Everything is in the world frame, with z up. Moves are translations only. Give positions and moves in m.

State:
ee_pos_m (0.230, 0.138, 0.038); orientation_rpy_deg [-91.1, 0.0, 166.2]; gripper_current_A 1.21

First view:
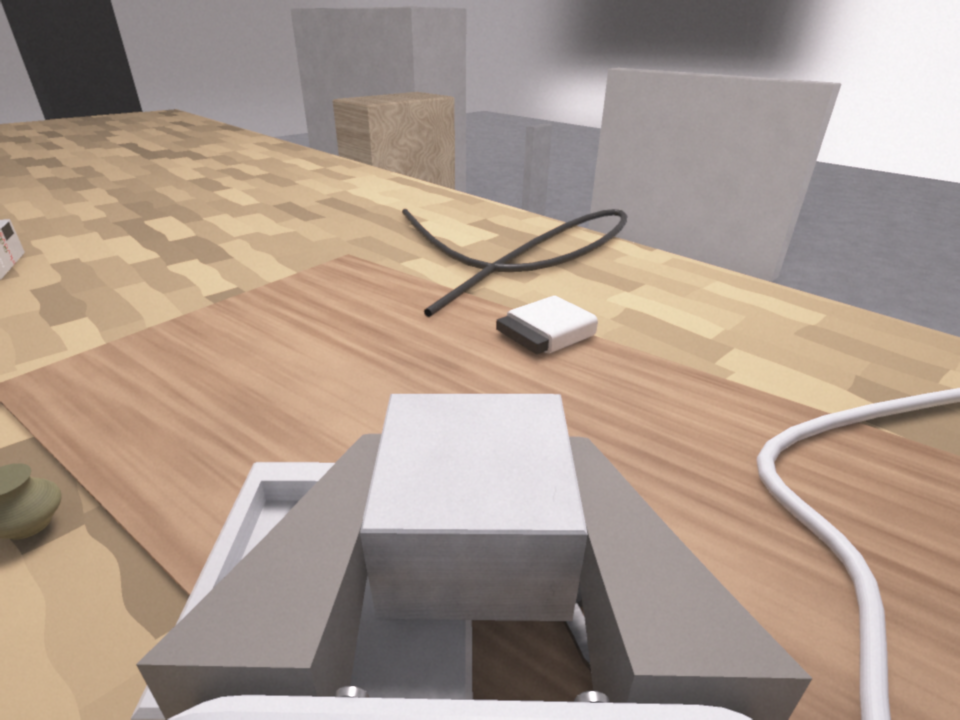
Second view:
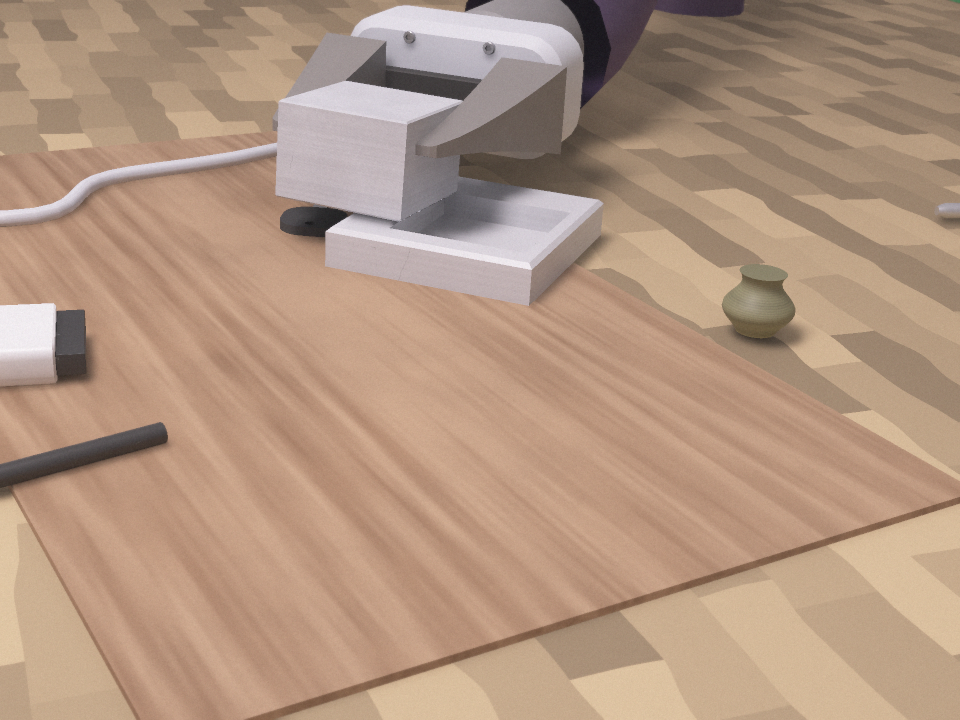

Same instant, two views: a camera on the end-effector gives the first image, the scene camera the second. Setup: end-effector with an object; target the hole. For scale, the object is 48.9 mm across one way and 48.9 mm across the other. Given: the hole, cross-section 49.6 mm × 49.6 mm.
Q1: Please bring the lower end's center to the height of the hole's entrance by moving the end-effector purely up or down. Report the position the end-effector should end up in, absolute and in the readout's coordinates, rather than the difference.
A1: (0.230, 0.138, 0.036)

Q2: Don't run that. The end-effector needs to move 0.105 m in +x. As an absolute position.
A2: (0.335, 0.138, 0.038)
